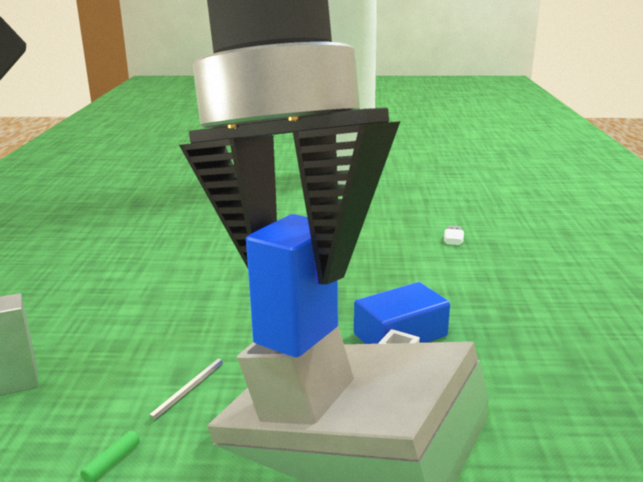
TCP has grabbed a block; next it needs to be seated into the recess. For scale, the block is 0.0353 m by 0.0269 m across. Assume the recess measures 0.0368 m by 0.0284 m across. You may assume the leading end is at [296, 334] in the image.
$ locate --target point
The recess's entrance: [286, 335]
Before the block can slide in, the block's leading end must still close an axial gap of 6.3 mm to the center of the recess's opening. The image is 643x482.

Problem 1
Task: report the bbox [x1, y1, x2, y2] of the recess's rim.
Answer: [243, 318, 328, 354]
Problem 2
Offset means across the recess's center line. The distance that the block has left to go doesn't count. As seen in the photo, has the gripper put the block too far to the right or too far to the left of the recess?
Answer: It has put it too far to the right.
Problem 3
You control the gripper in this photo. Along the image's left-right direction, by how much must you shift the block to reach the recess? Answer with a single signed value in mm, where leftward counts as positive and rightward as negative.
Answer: +4.5 mm
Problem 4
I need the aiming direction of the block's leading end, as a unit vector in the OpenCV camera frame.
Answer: [0.02, 0.92, 0.38]
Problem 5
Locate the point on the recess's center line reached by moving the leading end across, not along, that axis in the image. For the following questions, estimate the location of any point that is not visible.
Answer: [283, 324]
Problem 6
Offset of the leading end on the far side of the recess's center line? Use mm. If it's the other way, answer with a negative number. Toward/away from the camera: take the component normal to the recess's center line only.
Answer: -18.5
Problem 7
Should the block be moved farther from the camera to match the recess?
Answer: Yes
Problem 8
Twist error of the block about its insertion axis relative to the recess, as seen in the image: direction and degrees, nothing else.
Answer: clockwise 5°
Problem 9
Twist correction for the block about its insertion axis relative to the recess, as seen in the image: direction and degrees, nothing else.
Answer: counterclockwise 5°
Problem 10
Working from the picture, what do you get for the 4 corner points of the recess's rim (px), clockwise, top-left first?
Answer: [243, 354], [283, 320], [328, 318], [290, 353]
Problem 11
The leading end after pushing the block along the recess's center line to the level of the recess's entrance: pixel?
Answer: [300, 346]
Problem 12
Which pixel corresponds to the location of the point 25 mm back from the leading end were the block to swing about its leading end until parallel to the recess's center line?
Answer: [280, 286]
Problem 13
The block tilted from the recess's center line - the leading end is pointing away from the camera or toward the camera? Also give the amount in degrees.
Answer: 10° away
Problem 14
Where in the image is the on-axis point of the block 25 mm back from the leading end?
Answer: [294, 286]
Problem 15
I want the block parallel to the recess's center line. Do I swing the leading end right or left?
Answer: Right
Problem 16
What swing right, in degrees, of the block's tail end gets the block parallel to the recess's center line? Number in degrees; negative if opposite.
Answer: -14
